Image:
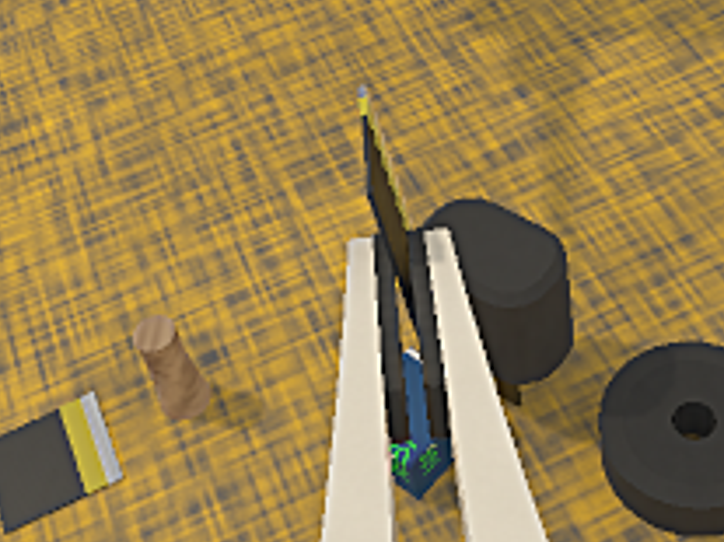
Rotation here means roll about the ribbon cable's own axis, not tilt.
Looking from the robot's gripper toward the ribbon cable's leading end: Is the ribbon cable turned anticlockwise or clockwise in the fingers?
anticlockwise
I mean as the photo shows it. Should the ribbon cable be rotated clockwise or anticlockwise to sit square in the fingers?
clockwise
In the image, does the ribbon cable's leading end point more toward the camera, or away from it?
away
